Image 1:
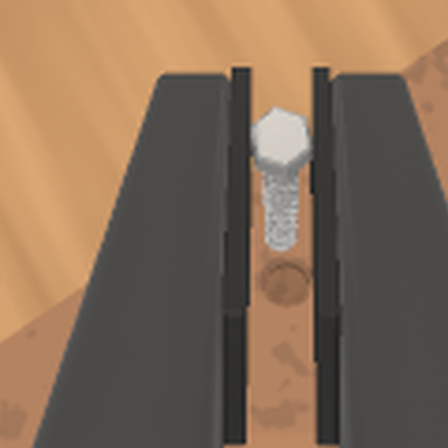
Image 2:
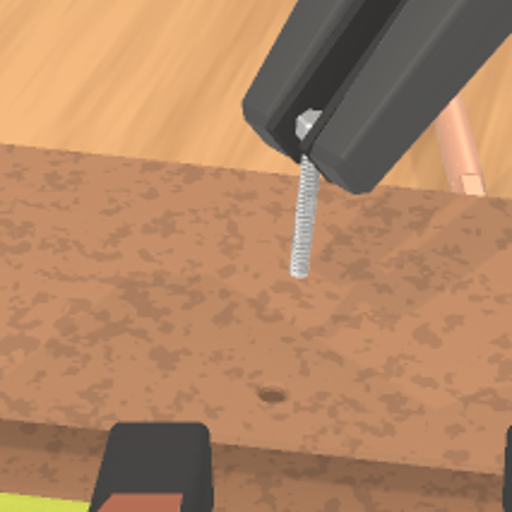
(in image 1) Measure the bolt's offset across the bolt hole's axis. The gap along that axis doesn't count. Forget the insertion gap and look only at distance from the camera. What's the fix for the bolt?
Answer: Move it away from the camera.
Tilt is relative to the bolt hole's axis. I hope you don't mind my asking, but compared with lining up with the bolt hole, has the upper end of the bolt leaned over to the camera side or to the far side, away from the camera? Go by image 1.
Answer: Camera side
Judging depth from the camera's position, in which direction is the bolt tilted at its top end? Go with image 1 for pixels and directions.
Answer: Toward the camera's position
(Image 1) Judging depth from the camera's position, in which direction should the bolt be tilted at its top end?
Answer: Away from the camera's position
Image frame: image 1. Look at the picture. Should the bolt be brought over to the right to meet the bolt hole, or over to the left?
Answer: right
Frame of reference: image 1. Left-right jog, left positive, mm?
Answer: -1 mm
